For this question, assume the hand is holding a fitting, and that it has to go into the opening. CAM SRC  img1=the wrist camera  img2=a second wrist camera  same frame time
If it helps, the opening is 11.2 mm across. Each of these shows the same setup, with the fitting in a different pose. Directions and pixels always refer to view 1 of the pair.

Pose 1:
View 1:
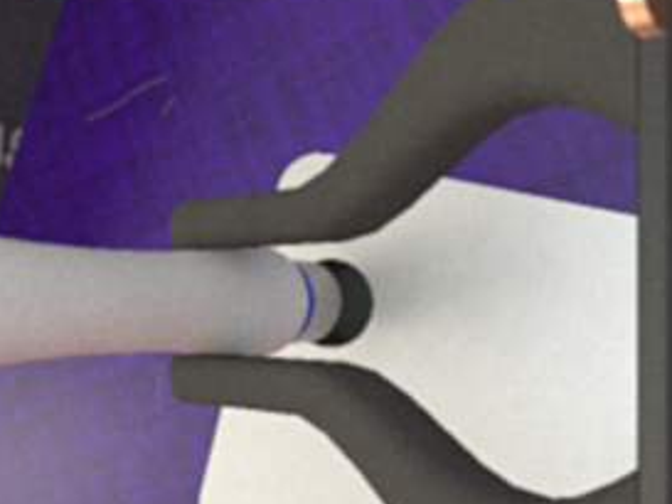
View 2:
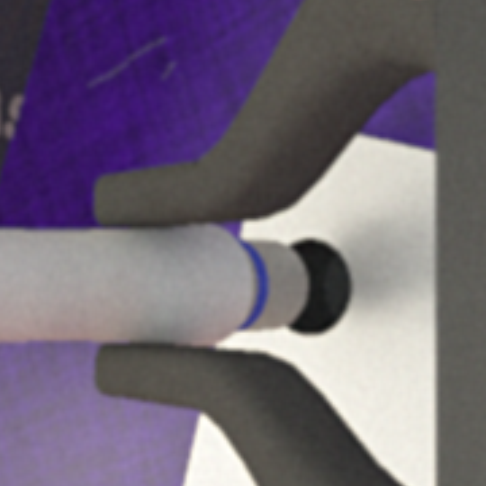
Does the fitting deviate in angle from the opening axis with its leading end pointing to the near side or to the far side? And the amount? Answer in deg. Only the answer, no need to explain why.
0.6 degrees to the near side

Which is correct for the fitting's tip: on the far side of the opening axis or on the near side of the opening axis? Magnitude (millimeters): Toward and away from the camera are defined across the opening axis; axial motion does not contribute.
0.2 mm to the far side

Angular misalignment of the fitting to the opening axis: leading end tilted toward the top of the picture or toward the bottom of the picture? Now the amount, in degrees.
0.0 degrees

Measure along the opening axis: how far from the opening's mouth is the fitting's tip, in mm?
6.7 mm

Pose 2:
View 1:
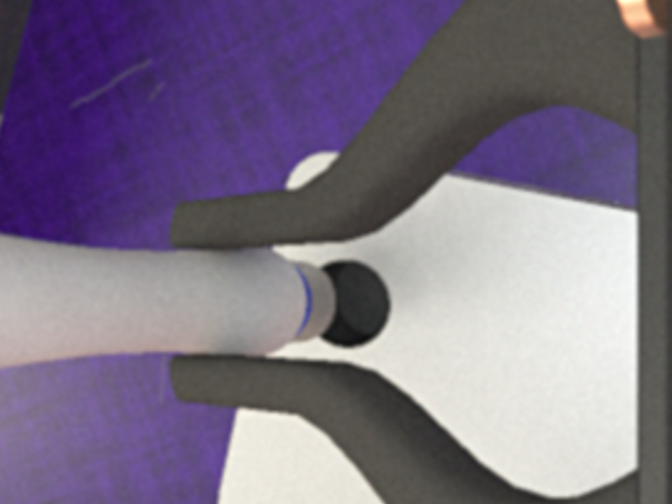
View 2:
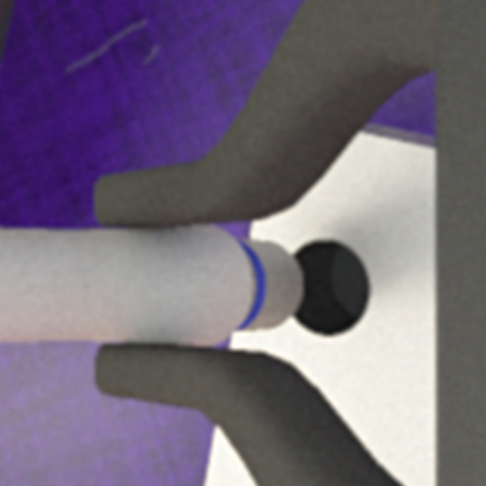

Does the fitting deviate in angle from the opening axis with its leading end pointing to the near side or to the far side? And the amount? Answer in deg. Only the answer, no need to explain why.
0.4 degrees to the near side

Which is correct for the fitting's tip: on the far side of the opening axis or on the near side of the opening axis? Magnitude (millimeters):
2.8 mm to the far side

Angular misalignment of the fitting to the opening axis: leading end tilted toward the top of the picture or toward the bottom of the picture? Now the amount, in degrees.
6.4 degrees down

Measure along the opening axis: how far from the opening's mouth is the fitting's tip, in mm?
7.0 mm

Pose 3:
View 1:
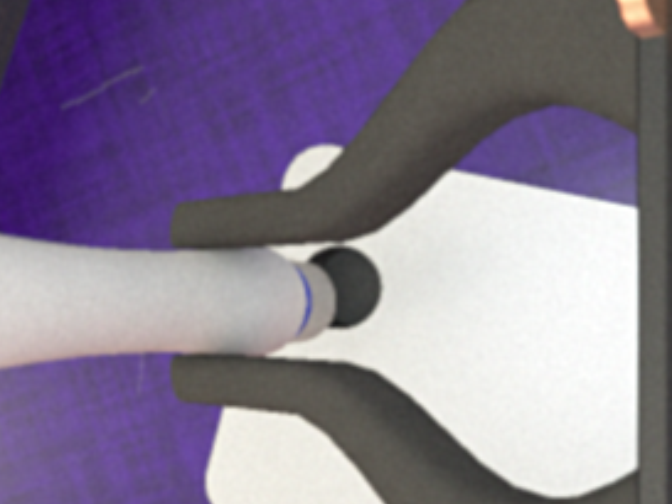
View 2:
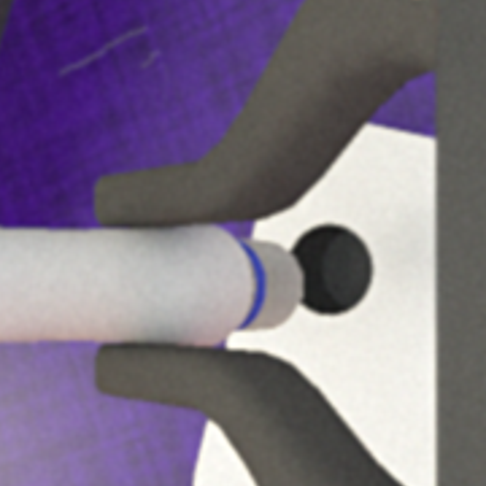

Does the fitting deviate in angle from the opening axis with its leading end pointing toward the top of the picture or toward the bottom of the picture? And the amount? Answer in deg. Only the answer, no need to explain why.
1.0 degrees down

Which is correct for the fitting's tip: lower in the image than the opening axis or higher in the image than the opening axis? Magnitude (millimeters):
1.6 mm lower

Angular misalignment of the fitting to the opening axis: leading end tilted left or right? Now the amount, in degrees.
8.8 degrees right

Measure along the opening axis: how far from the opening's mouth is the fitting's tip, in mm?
14.7 mm

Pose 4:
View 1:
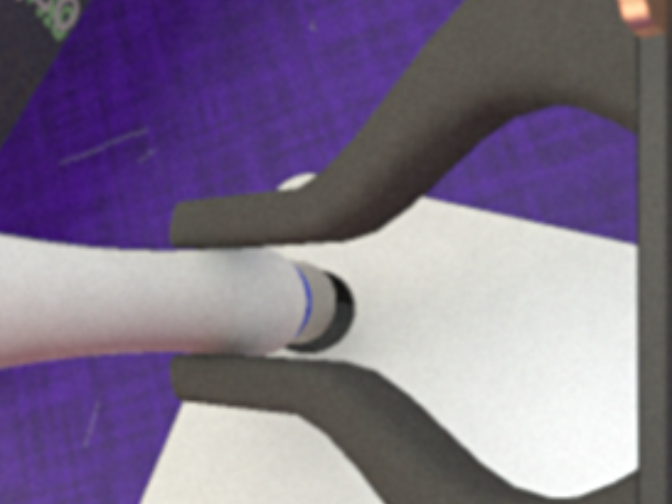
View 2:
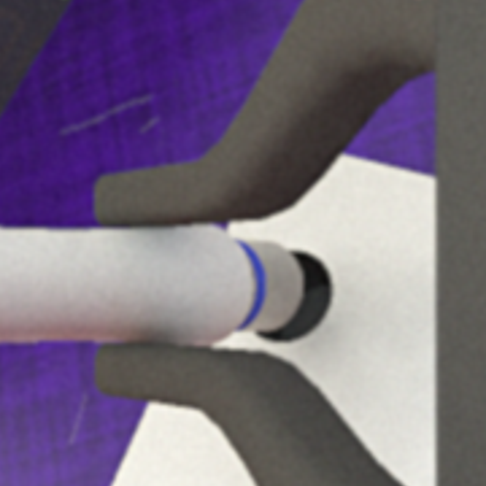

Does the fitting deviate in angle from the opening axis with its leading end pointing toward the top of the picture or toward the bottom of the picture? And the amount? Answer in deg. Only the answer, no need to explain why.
17.4 degrees up

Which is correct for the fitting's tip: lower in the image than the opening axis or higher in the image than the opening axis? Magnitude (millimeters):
0.5 mm lower

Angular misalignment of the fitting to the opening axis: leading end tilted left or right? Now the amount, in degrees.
11.6 degrees right

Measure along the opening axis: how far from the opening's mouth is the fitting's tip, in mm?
4.9 mm

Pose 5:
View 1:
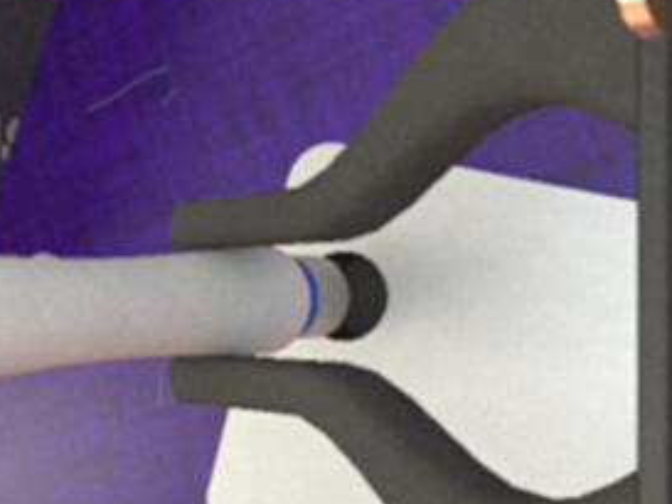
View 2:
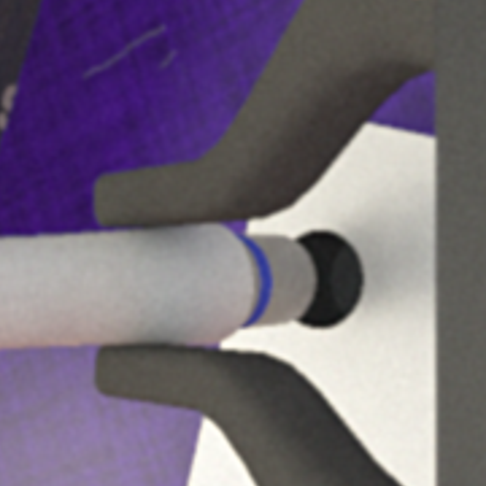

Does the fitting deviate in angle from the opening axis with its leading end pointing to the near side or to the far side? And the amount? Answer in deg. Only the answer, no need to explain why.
5.5 degrees to the near side

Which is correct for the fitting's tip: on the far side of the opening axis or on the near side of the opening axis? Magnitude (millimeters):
1.5 mm to the far side

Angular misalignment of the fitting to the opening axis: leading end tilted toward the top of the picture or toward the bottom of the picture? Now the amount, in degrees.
2.0 degrees up

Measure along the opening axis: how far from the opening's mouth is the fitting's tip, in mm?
5.3 mm
